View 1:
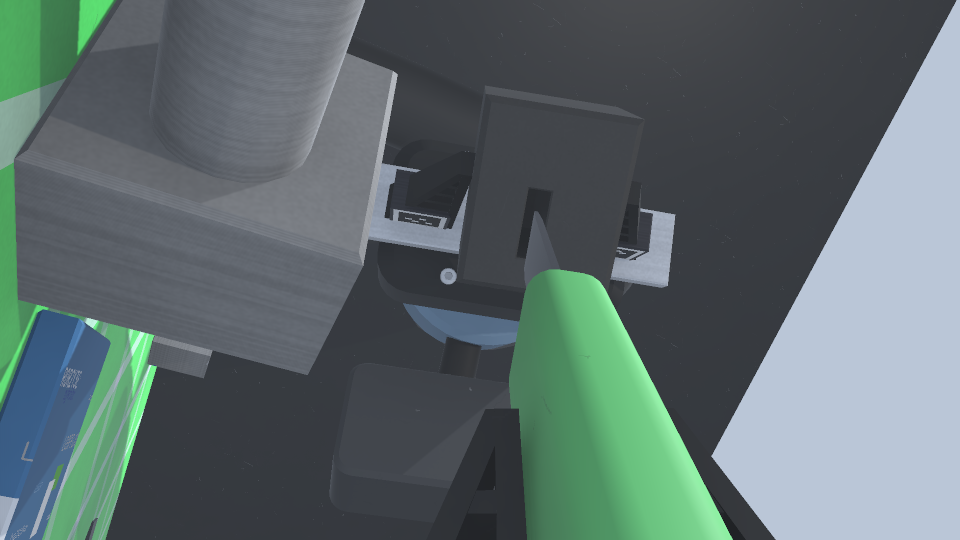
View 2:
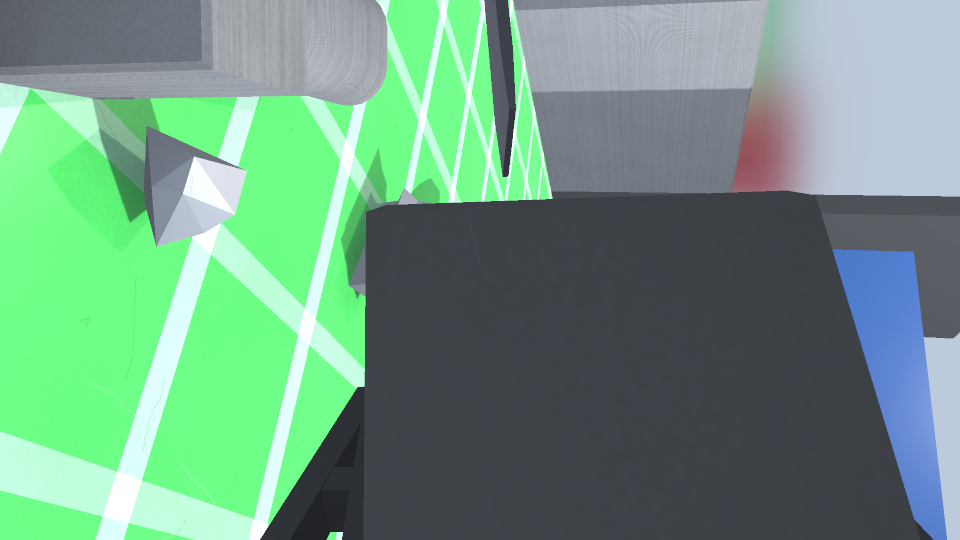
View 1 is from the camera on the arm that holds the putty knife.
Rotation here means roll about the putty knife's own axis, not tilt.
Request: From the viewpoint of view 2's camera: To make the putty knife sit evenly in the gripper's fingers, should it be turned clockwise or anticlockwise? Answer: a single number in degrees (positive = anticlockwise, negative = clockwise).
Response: -9
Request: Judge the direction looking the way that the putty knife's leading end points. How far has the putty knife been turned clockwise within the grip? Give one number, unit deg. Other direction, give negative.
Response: 9
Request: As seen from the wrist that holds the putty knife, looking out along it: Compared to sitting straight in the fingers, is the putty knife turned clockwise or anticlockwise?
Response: clockwise
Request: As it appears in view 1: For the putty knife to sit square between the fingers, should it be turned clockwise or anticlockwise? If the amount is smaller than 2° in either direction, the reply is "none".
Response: anticlockwise
